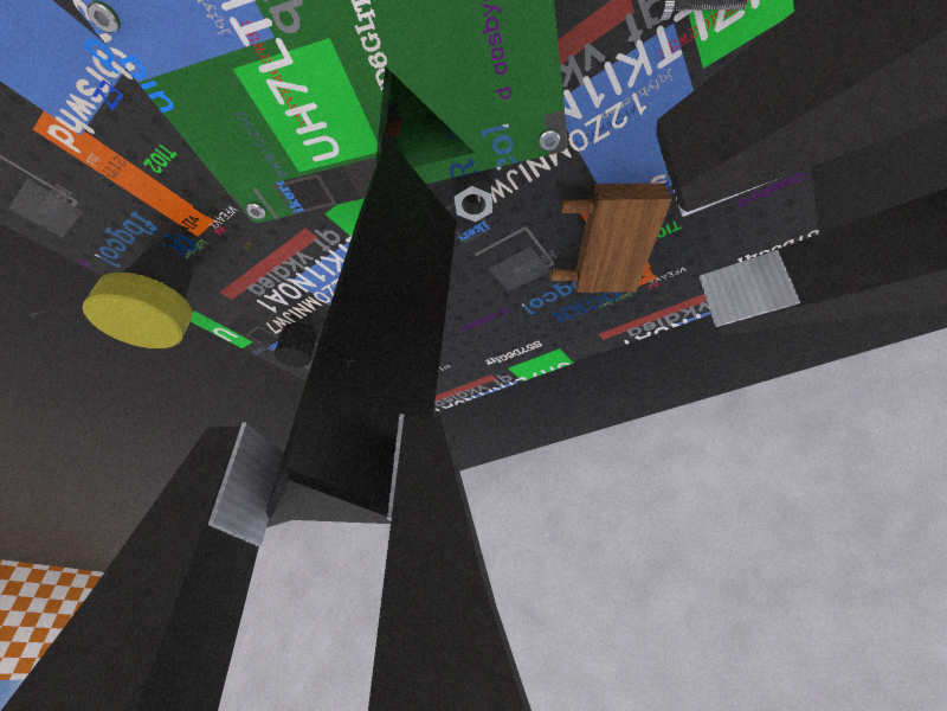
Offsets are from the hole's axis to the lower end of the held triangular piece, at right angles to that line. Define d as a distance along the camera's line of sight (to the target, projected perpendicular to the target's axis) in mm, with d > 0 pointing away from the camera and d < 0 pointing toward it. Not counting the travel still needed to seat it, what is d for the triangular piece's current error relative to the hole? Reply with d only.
7.0
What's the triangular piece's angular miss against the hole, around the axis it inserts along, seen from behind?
11.7 degrees clockwise
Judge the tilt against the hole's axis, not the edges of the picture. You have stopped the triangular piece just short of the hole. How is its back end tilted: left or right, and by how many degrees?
Left, 2.4°
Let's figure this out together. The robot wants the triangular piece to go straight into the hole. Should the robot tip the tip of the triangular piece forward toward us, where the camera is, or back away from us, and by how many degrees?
Back away from us, 1.5 degrees.
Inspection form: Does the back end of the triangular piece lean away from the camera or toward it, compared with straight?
The back end leans 1.5° away from the camera.
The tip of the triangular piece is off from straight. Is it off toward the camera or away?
toward
